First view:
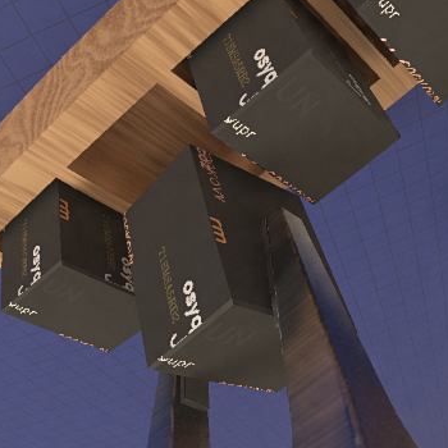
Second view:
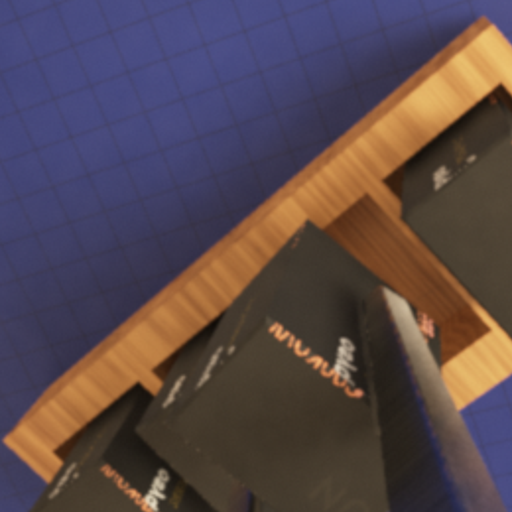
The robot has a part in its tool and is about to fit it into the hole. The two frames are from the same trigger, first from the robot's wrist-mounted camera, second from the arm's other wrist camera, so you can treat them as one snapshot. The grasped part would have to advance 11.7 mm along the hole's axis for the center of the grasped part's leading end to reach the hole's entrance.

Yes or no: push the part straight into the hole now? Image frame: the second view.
No. Twist the part 8 deg clockwise, as seen from its back end. Shift the part 8.6 mm to the right. Then guide it straight in.
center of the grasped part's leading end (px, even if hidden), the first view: (212,203)
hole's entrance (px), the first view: (172,167)
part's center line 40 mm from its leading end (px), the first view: (252,337)
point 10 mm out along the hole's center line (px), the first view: (179,194)
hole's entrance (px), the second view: (375,305)
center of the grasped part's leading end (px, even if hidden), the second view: (334,313)
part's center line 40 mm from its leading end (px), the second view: (306,428)
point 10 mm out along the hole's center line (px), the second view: (372,326)
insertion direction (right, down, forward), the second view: [0.09, -0.27, 0.96]
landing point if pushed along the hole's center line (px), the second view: (340,290)
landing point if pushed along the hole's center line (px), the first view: (203,172)

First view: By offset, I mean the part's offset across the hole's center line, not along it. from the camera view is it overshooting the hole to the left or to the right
to the right

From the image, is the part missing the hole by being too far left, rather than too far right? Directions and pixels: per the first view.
No
